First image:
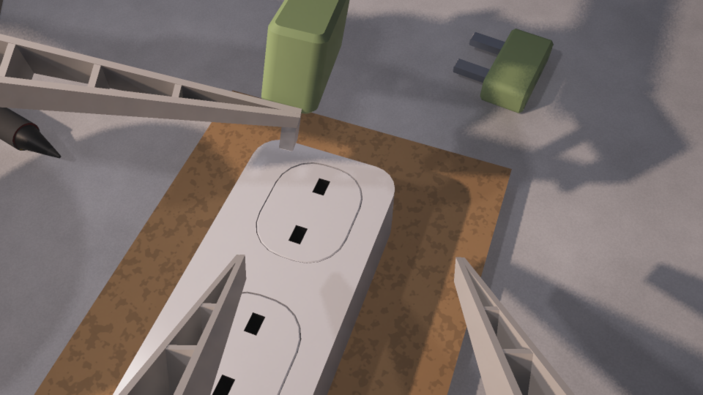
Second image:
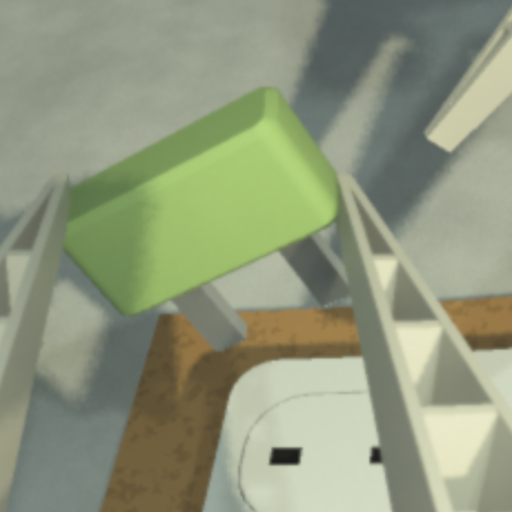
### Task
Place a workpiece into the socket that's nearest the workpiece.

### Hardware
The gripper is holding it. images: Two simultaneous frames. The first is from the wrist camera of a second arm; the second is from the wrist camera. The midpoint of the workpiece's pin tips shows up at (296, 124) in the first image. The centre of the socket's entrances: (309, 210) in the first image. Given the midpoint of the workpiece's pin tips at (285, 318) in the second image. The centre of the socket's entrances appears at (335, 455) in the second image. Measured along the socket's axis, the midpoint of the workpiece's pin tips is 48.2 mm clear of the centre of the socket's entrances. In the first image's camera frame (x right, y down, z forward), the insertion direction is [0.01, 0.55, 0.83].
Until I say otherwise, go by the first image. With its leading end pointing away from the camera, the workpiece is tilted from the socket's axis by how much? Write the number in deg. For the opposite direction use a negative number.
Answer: -15
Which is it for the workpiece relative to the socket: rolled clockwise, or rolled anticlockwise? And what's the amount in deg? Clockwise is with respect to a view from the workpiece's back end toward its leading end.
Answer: Anticlockwise, 10 degrees
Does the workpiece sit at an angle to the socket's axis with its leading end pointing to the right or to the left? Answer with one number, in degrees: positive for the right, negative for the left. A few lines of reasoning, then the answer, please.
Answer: Leading end at (296, 124)
30 mm back along its center line: (310, 32)
If it were straight, that would be at (287, 49)
The difference has a component of 25.3 px to the right
At about 3.81 px/mm, that's 25.3 / 3.81 = 6.6 mm
Its back end leans asin(6.6 / 30) = 13° that way, so its leading end points to the left
Answer: -13
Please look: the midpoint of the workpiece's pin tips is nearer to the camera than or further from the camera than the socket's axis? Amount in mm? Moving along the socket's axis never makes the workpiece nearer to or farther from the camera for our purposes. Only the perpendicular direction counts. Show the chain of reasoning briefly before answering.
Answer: The first image: leading end at (296, 124), socket at (309, 210)
The second image: leading end at (285, 318), socket at (335, 455)
Let g be the gap along the axis, d the offset away from the first image's camera, and s the offset to the right in the first image
s ≈ -0.9 mm
In the first image it looks 25.9 mm out along the axis: 0.54 g + 0.84 d = 25.9
In the second image it looks 0.2 mm across the axis (right is positive): -1.0 d - 0.08 s = 0.2
Solving: g = 48.2 mm, d = -0.1 mm
Answer: Nearer, 0.1 mm
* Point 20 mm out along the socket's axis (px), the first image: (306, 178)
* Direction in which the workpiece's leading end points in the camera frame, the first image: [-0.18, 0.75, 0.64]
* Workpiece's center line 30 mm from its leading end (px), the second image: (190, 200)
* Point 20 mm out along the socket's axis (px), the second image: (315, 403)
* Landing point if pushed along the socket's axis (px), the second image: (337, 458)
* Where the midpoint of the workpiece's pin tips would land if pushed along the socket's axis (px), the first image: (307, 210)
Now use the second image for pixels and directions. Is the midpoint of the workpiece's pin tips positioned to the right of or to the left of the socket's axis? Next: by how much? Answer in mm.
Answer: Right, 0.2 mm
